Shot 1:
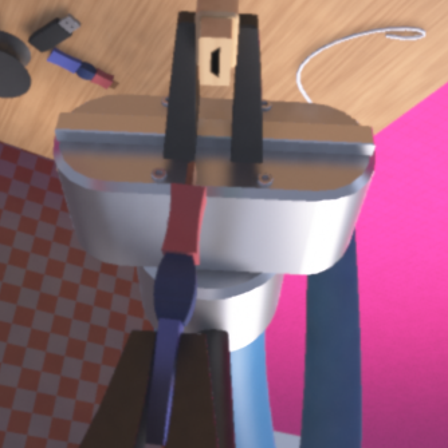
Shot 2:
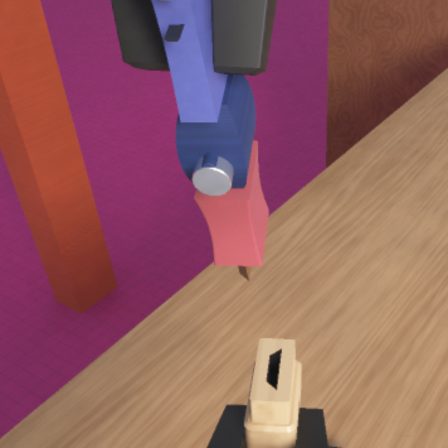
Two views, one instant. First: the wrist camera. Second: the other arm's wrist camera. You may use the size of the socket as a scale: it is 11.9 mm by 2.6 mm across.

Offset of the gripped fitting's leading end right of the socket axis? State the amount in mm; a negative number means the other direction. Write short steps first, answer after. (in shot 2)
Tip at (247, 259), socket at (273, 368)
Gap along the axis ≈ 31.8 mm
Pushed straight in, it lands at (254, 377)
Its miss has a component of 19.9 px left
Scale that way ≈ 4.72 px/mm
Offset = 19.9 / 4.72 = 4.2 mm
So: -4.2
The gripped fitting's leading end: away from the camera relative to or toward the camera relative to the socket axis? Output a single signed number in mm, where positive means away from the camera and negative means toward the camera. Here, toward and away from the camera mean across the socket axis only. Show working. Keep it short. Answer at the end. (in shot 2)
Shot 2: tip at (247, 259), socket at (273, 368)
Shot 1: tip at (192, 168), socket at (215, 62)
Let g be the gap along the axis, d the offset away from shot 2's camera, and s the offset to the right in shot 2
s ≈ -4.2 mm
In shot 2 it looks 19.2 mm out along the axis: 0.66 g + 0.75 d + 0.02 s = 19.2
In shot 1 it looks 25.0 mm out along the axis: 0.72 g - 0.68 d - 0.12 s = 25.0
Solving: g = 31.8 mm, d = -2.3 mm
So: -2.3
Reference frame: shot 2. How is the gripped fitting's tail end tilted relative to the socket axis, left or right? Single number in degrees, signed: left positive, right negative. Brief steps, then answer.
Tip at (247, 259)
30 mm back along its center line: (217, 123)
If it were straight, that would be at (238, 96)
The difference has a component of 21.0 px left
At about 7.18 px/mm, that's 21.0 / 7.18 = 2.9 mm
Its tail end leans asin(2.9 / 30) = 6° that way, so its tip points right
So: 6
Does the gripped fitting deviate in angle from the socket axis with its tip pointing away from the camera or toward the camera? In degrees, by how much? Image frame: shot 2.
away, 13 degrees
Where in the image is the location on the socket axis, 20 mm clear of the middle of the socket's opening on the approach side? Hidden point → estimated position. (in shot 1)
(211, 122)
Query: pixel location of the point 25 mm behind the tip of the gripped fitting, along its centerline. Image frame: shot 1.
(178, 272)
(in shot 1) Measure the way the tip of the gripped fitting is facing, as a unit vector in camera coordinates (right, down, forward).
[0.11, -0.94, 0.33]
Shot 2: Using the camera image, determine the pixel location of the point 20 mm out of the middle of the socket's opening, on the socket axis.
(272, 299)
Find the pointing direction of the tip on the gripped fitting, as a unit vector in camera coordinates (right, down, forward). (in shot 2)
[0.03, 0.61, 0.79]
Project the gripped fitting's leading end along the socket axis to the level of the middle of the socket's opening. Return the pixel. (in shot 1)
(200, 69)
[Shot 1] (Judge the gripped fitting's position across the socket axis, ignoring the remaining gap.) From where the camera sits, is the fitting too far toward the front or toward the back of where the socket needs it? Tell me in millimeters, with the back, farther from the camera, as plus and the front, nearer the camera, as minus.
+3.0 mm
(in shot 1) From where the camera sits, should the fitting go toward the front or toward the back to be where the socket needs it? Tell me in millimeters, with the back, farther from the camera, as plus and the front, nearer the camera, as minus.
-3.0 mm
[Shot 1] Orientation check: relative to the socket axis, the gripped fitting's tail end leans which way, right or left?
left
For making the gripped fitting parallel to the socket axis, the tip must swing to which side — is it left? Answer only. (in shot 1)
yes
